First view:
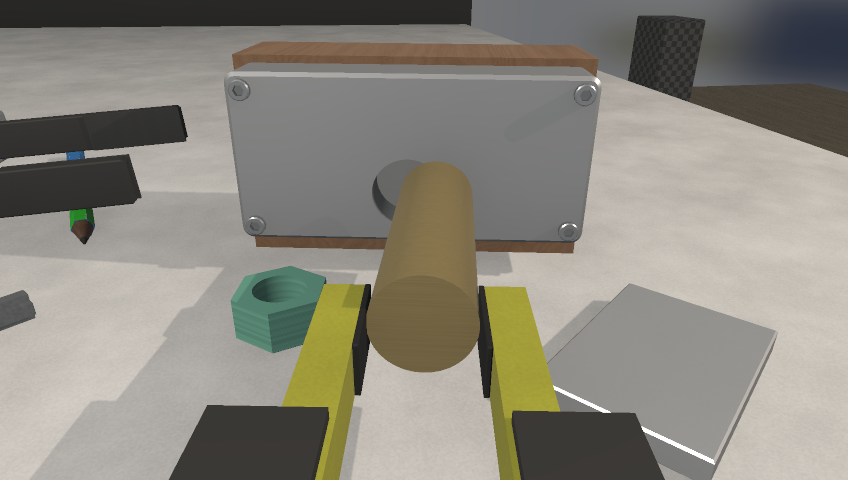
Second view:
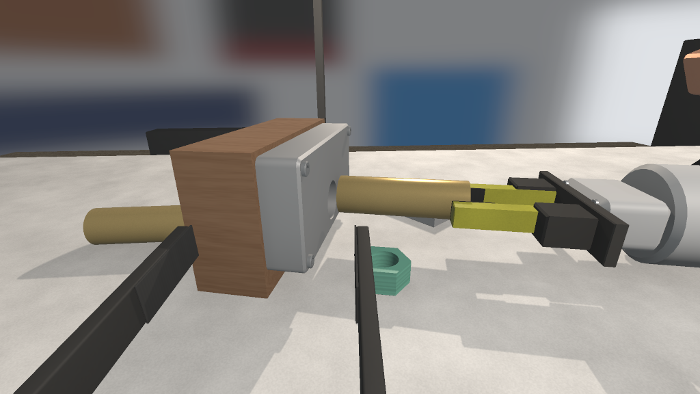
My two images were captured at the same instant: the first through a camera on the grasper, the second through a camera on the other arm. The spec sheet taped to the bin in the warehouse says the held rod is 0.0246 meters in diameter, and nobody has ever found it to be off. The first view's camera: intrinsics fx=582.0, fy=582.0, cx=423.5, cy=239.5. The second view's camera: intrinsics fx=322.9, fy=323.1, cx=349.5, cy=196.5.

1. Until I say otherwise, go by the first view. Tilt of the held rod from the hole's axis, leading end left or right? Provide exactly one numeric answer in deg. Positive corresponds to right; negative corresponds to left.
2
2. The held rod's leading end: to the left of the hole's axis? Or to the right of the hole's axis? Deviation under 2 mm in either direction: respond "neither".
Right
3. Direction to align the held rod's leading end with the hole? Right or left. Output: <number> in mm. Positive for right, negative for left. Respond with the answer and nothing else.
-10
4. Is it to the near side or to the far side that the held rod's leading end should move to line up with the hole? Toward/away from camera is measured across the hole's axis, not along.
Far side
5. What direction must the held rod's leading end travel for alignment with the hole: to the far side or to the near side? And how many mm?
Far side, 1 mm
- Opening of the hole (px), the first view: (407, 194)
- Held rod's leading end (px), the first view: (436, 196)
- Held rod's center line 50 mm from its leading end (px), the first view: (429, 262)
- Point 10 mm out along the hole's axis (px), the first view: (405, 204)
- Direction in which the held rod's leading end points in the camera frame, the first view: [0.06, -0.42, 0.91]
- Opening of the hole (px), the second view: (332, 199)
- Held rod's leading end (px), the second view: (340, 193)
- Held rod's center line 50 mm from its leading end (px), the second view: (417, 198)
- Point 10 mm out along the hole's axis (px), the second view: (347, 200)
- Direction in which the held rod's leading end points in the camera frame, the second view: [-0.98, -0.05, 0.19]
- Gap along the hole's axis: 3 mm
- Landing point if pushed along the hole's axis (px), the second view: (335, 193)
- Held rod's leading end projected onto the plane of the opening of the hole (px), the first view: (436, 192)
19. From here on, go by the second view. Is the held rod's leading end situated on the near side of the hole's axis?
No
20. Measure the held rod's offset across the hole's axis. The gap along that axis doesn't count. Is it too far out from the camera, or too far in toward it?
Too far out from the camera, 9 mm.
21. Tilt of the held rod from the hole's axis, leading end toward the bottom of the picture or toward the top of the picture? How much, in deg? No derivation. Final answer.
0°
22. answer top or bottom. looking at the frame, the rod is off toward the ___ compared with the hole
top
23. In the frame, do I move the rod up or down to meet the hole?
down
